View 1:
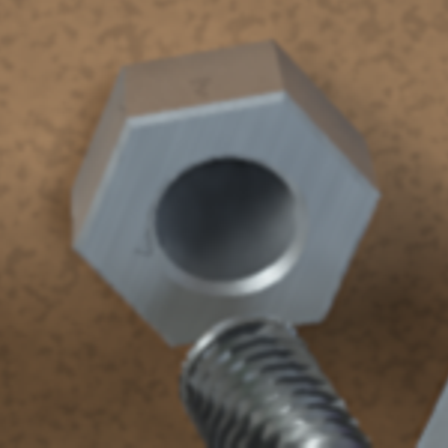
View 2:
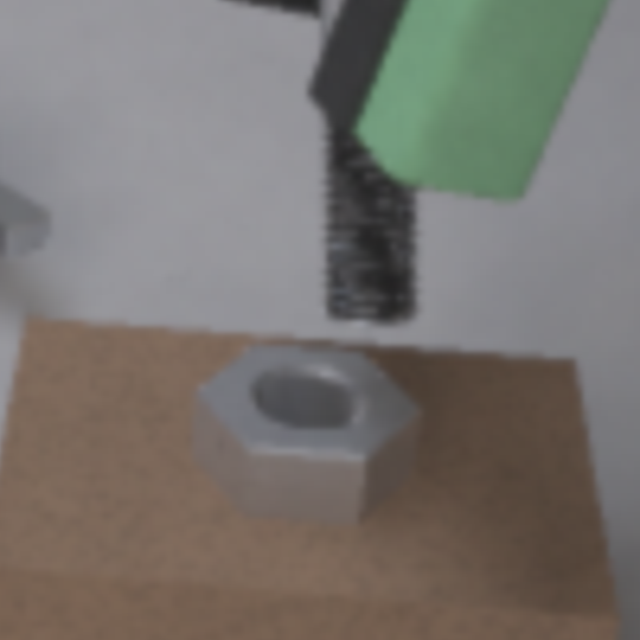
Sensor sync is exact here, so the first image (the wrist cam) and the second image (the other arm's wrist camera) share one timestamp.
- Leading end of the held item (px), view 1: (240, 369)
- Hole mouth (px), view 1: (227, 225)
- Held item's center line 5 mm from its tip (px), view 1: (272, 421)
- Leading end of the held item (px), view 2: (371, 315)
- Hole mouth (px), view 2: (308, 396)
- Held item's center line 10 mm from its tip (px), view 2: (370, 199)
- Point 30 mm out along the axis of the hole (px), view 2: (340, 77)
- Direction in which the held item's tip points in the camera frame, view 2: [0.04, 0.97, 0.26]
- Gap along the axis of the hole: 7 mm
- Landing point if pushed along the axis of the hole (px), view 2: (362, 388)
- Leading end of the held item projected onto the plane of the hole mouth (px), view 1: (230, 295)
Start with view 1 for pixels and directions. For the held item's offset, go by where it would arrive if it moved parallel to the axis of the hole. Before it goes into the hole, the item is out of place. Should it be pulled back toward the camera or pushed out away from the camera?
Pulled back
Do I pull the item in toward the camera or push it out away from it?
Pull it in toward the camera, 5 mm.
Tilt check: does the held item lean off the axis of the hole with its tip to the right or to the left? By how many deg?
15 deg left
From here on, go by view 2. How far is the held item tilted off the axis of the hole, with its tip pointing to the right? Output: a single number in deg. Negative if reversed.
6
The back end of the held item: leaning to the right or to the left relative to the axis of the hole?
Left
